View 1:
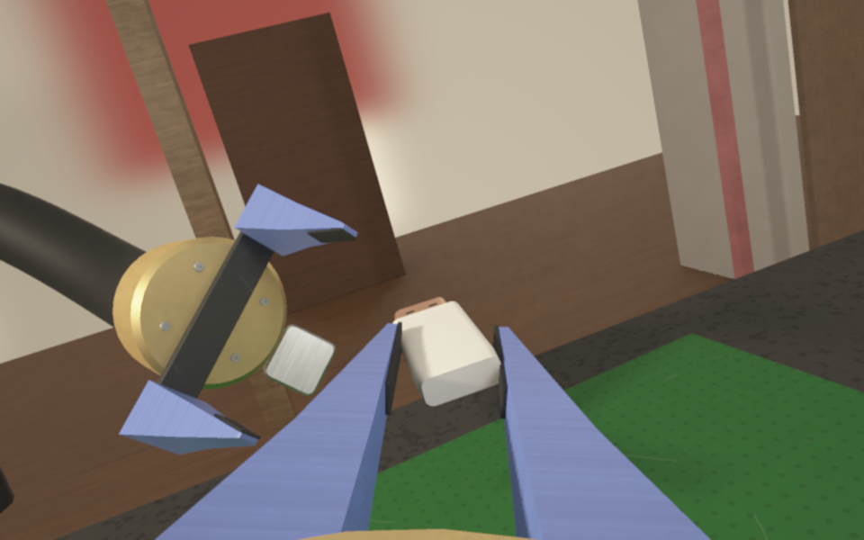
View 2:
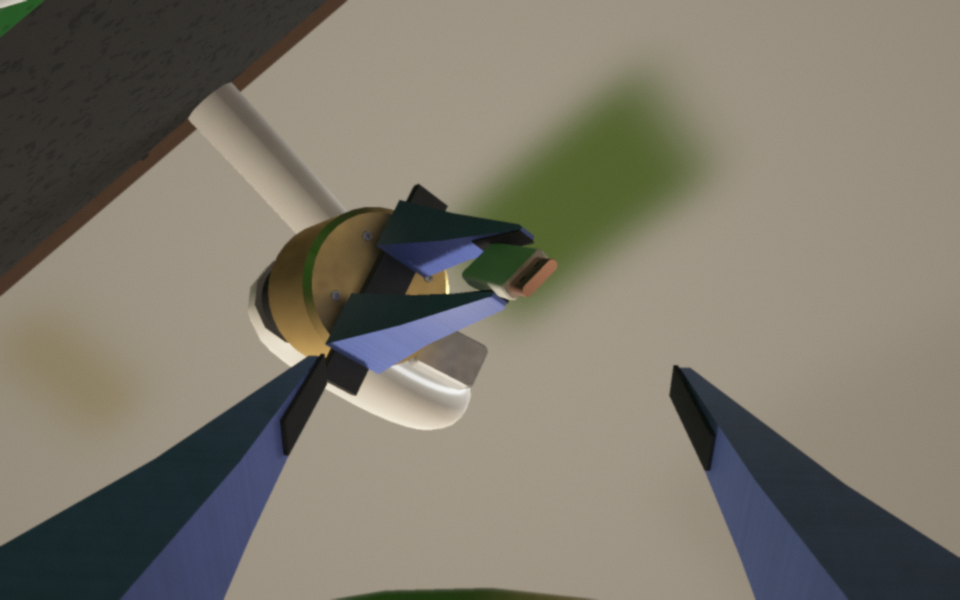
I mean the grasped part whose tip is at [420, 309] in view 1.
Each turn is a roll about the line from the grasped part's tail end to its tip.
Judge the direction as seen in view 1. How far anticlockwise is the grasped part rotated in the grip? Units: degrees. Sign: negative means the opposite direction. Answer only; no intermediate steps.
15

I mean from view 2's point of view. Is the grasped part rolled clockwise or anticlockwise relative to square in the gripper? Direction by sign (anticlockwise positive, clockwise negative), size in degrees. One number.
-15

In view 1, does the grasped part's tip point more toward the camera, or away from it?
away

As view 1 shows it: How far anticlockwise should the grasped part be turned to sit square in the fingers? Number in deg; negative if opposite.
-15
